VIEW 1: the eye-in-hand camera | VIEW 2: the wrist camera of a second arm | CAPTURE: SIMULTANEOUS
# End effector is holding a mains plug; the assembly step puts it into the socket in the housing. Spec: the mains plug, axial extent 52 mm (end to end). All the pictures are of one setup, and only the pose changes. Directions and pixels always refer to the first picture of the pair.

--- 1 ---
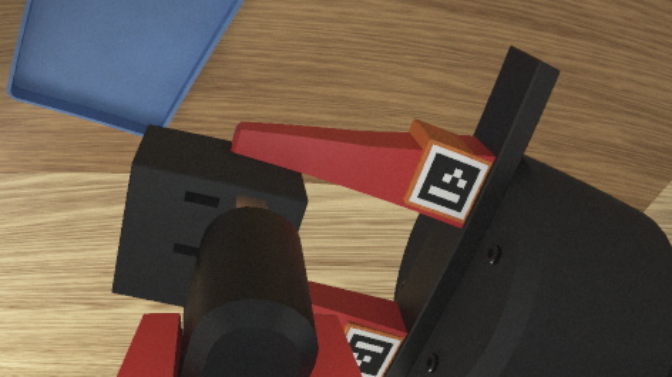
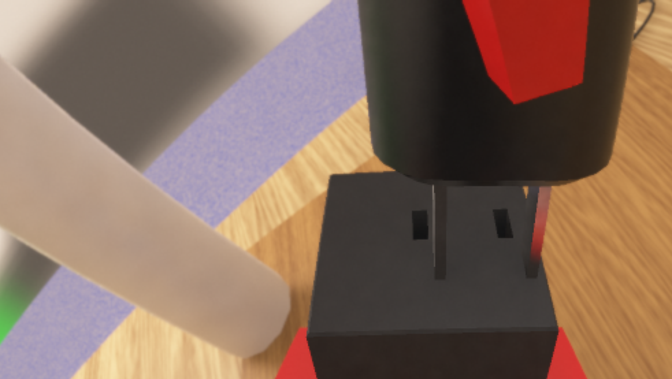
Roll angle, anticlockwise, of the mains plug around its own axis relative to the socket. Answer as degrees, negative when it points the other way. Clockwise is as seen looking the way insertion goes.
-0.5

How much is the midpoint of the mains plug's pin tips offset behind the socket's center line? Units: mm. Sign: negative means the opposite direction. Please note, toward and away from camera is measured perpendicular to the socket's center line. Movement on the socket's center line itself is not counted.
-0.8

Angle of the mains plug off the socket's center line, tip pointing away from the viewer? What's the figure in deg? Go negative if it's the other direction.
0.0
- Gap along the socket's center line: 0.1 mm

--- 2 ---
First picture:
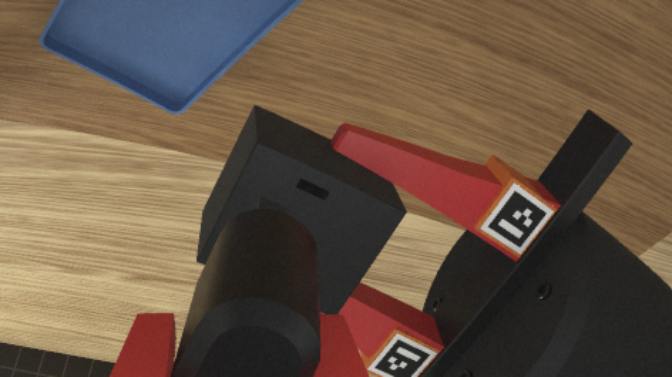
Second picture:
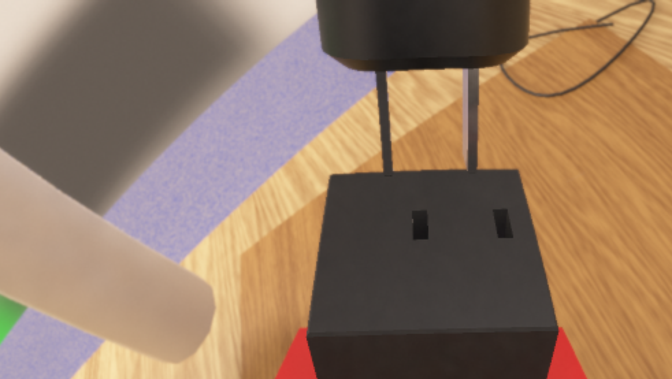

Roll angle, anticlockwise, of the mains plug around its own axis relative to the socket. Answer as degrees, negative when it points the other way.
1.5

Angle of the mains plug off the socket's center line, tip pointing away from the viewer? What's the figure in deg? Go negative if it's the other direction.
2.5
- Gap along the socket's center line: 5.8 mm
